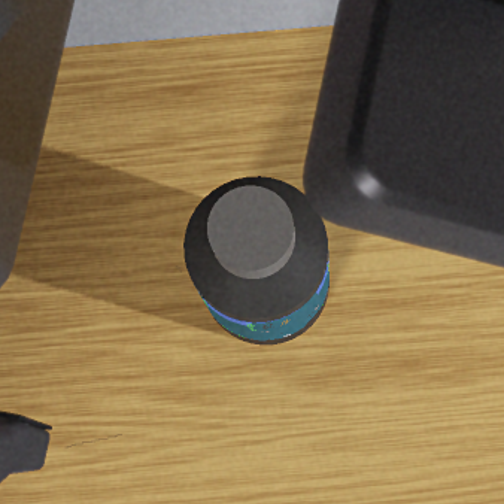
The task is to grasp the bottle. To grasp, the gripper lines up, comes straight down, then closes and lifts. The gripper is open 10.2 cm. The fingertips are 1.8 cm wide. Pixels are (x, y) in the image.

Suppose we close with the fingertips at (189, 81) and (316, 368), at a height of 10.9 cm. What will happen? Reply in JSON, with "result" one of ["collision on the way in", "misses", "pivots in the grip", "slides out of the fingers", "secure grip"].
{"result": "misses"}
